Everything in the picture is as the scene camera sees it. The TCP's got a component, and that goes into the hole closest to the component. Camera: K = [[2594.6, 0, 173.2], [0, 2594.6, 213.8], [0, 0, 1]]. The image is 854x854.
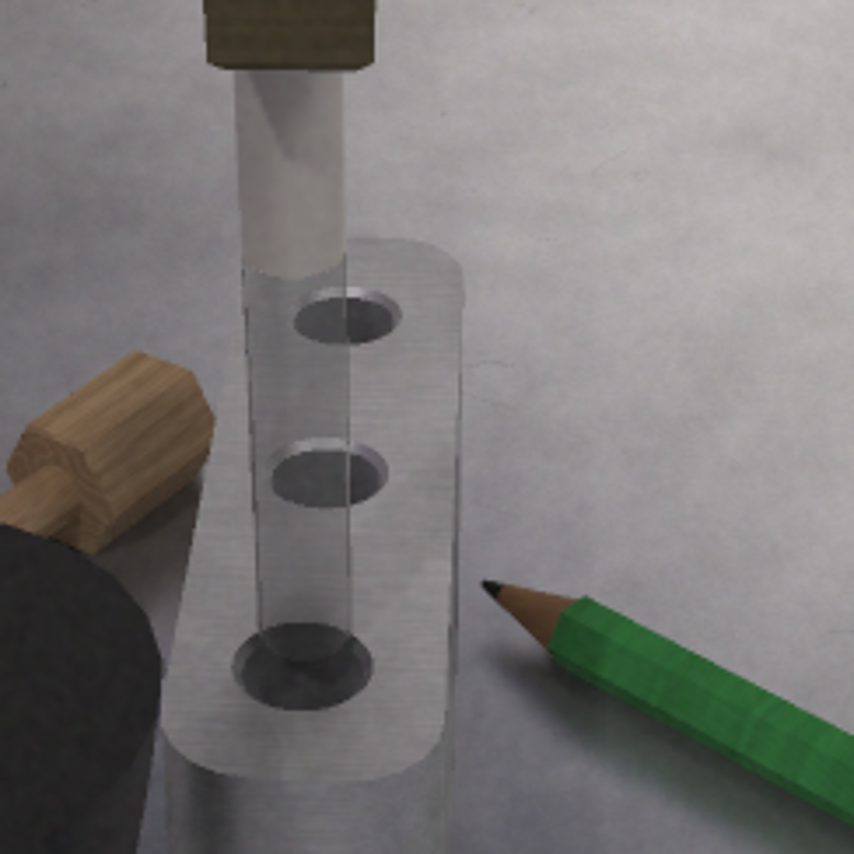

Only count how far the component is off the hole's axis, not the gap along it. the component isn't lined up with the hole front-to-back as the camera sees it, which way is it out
back, away from the camera

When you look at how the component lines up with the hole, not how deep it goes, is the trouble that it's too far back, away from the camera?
Yes

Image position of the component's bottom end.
x=305, y=631

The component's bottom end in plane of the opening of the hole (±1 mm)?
yes

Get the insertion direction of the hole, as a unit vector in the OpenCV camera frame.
[0.04, 0.88, 0.47]

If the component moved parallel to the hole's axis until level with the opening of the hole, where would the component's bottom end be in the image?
x=305, y=636

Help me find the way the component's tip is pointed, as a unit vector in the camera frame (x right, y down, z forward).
[0.05, 0.83, 0.56]

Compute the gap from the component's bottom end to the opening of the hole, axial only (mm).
0.6

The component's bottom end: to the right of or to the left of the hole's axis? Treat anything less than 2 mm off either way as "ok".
ok

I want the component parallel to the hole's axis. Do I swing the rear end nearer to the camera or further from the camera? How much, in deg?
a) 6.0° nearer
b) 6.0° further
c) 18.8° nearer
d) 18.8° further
b

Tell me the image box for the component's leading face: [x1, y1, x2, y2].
[263, 603, 347, 661]

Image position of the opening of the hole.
x=302, y=665

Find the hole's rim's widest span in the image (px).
122

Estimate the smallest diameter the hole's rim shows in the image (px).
76

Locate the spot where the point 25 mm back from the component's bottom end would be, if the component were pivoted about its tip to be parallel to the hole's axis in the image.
x=301, y=426
